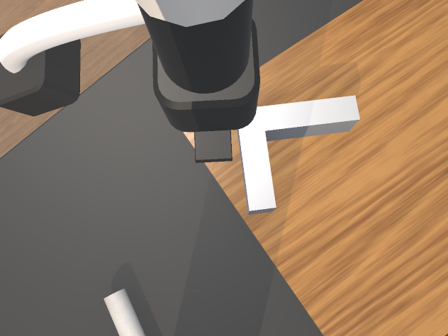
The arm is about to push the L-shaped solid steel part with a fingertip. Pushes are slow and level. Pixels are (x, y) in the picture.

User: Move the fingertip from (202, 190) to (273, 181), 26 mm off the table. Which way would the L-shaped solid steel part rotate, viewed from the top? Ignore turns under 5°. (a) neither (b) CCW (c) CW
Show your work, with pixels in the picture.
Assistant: In the picture, it goes mostly right.
The center of mass is at (280, 141). Projected to the push's height, it's at (281, 137).
The push's line passes below the center of mass.
Pushing right, below the center of mass, turns it counterclockwise.
Answer: b
